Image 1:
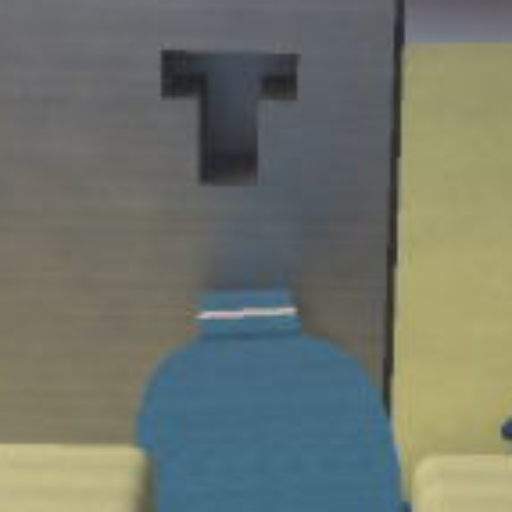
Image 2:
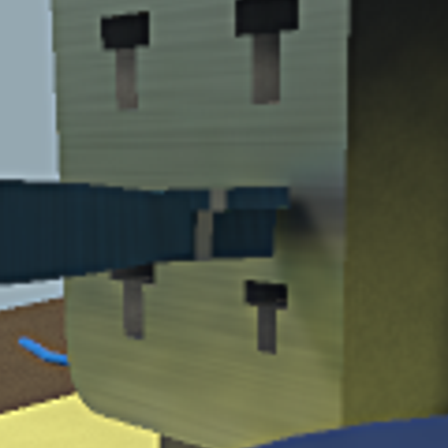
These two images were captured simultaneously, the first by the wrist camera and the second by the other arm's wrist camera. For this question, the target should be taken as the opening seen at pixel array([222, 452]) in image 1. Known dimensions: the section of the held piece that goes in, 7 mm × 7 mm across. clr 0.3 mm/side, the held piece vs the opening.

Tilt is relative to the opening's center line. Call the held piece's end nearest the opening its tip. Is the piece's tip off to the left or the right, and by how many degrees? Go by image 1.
The left, 2.5°

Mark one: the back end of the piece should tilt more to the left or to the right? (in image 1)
left

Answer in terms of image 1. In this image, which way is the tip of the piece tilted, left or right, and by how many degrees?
Left, 2.5 degrees

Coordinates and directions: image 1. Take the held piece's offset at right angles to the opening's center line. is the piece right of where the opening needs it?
yes

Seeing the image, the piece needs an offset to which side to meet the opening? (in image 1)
The left

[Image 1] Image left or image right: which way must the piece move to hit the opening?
Image left

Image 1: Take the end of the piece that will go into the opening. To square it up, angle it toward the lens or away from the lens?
Toward the lens

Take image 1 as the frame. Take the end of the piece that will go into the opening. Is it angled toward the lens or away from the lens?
Away from the lens

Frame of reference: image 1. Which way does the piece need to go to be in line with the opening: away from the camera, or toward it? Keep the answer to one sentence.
It needs to go away from the camera.

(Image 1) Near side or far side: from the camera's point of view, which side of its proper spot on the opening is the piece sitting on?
Near side
